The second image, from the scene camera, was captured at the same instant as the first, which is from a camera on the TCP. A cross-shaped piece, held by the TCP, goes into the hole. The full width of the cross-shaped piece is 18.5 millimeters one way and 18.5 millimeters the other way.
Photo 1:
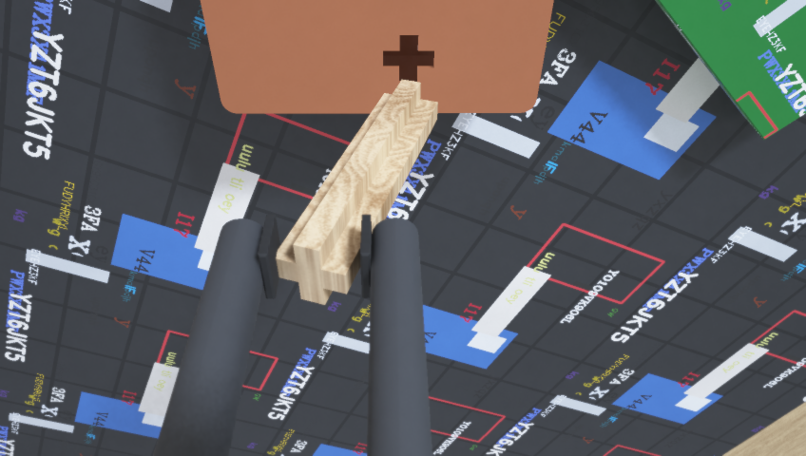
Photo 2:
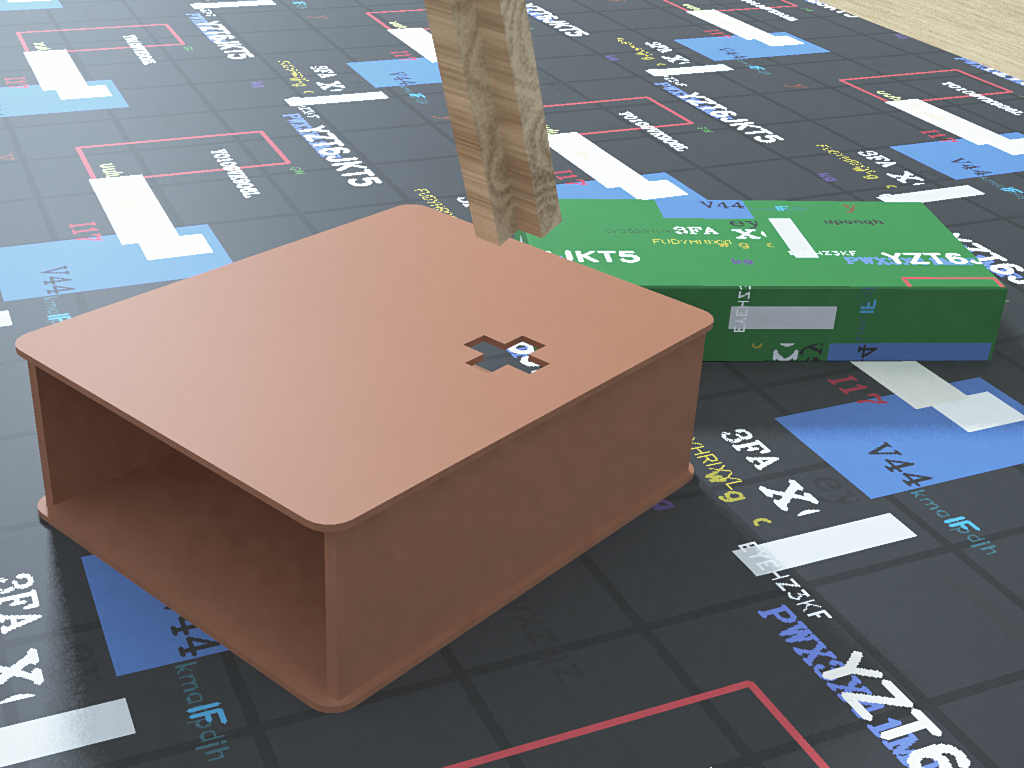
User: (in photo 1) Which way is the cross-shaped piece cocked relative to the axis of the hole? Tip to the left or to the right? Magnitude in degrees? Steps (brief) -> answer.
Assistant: Tip at (410, 106)
50 mm back along its center line: (357, 195)
If it were straight, that would be at (416, 199)
The difference has a component of 58.9 px to the left
At about 3.65 px/mm, that's 58.9 / 3.65 = 16.1 mm
Its tail end leans asin(16.1 / 50) = 19° that way, so its tip points to the right
Answer: 19° right
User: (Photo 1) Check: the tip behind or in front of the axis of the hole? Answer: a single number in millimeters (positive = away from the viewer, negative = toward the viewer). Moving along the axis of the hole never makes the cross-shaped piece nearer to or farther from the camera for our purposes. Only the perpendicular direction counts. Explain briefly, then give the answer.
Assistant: Photo 1: tip at (410, 106), hole at (408, 59)
Photo 2: tip at (517, 216), hole at (506, 354)
Let g be the gap along the axis, d the offset away from photo 1's camera, and s the offset to the right in photo 1
s ≈ -0.3 mm
In photo 1 it looks 15.0 mm out along the axis: 0.44 g + 0.9 d = 15.0
In photo 2 it looks 28.1 mm out along the axis: 0.89 g - 0.26 d + 0.37 s = 28.1
Solving: g = 32.0 mm, d = 1.0 mm
Answer: 1.0
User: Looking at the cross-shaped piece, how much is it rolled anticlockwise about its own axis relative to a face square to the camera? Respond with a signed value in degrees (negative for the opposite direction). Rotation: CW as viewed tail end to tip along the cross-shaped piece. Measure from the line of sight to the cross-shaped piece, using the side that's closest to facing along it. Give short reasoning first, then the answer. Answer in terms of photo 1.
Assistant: Across its tip, its midline runs from (384, 101) to (437, 110)
Square to the camera, that would run from (386, 91) to (434, 120)
So it's rolled about 26° anticlockwise
Answer: 26
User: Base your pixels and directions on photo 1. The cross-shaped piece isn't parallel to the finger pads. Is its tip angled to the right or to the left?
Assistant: right
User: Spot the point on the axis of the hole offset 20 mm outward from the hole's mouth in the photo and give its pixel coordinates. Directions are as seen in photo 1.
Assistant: (410, 85)
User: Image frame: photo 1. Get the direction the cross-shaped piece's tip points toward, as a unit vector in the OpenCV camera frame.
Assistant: [0.30, -0.63, 0.71]
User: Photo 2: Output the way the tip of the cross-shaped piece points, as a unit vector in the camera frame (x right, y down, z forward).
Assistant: [0.16, 0.72, 0.67]
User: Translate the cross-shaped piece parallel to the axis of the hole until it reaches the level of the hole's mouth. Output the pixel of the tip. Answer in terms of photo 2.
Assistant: (509, 356)
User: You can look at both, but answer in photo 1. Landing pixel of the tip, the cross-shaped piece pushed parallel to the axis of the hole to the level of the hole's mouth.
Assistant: (407, 62)
